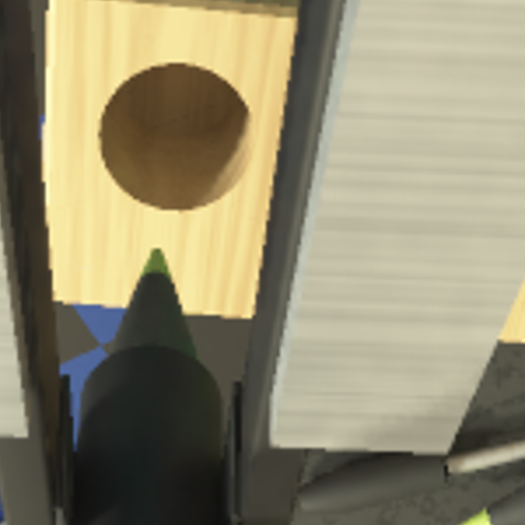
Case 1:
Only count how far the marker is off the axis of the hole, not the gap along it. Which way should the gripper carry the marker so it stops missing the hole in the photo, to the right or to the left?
It should carry it to the right.
